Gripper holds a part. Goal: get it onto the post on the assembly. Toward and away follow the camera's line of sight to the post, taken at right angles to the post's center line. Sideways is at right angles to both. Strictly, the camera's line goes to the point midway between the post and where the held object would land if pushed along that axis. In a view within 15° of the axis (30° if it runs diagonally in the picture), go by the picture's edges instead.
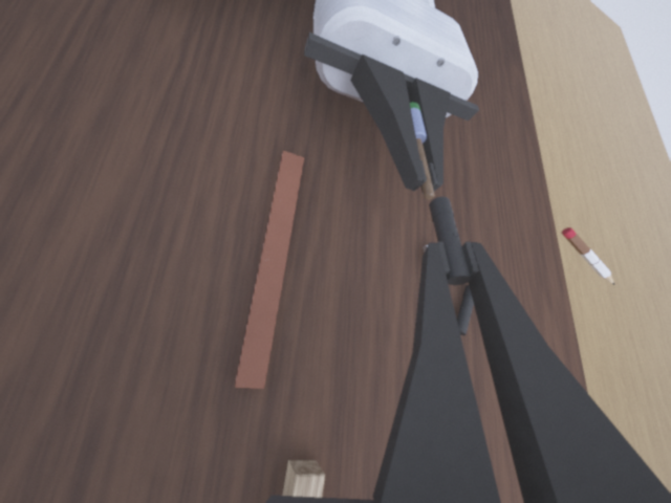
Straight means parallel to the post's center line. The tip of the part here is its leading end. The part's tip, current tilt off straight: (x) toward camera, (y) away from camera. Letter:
y

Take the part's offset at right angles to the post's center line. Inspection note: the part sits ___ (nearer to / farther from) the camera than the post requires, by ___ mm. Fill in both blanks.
Nearer to, 9 mm

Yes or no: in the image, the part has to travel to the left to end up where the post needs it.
Yes

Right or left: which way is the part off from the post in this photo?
It's off to the right.
